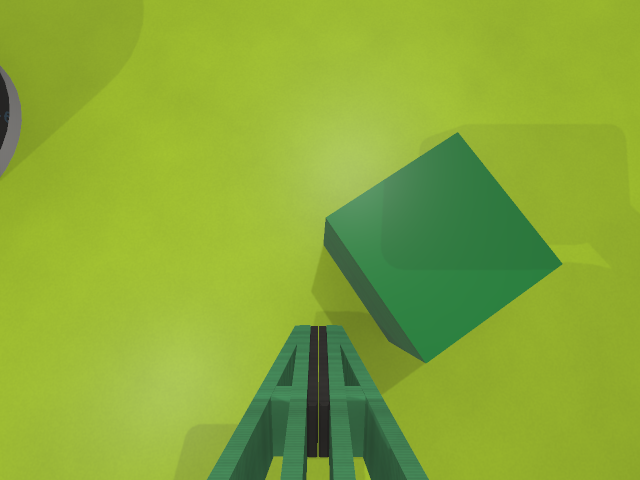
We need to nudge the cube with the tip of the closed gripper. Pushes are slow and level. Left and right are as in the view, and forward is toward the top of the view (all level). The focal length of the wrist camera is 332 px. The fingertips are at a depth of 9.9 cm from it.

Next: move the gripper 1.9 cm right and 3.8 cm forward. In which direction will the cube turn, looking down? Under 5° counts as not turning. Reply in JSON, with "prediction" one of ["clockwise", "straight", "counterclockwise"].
{"prediction": "clockwise"}

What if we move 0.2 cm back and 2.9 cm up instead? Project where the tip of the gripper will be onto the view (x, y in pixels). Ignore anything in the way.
(318, 373)

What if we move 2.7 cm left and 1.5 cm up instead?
(212, 354)
